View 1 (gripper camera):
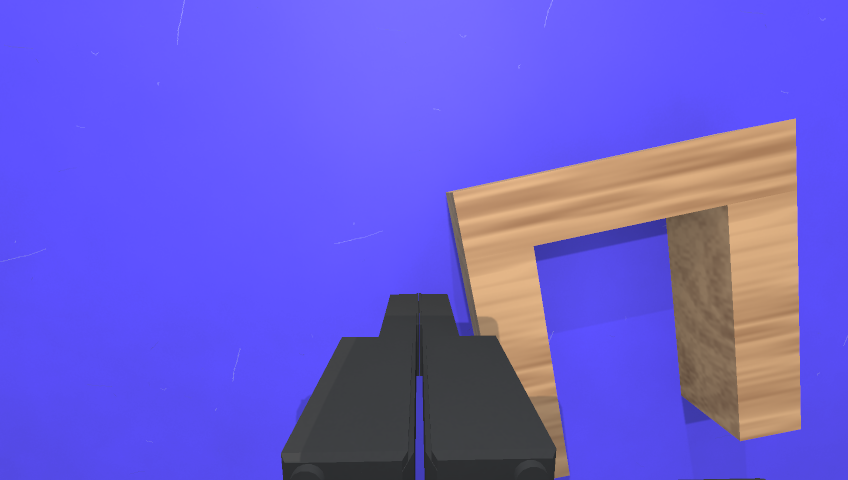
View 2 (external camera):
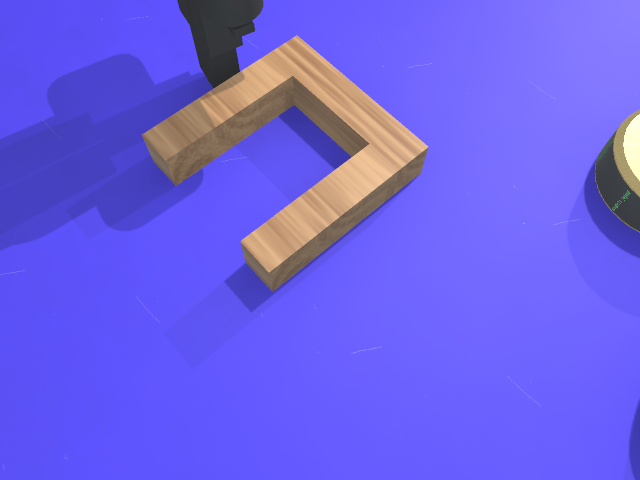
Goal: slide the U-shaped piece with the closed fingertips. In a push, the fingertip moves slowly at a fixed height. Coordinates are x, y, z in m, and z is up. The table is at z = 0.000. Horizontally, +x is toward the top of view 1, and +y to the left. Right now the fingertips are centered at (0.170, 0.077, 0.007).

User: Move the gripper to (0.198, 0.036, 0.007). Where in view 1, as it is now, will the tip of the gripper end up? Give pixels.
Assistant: (508, 251)

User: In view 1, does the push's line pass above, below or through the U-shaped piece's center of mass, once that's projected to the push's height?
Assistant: Above it

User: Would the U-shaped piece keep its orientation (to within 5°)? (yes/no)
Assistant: no
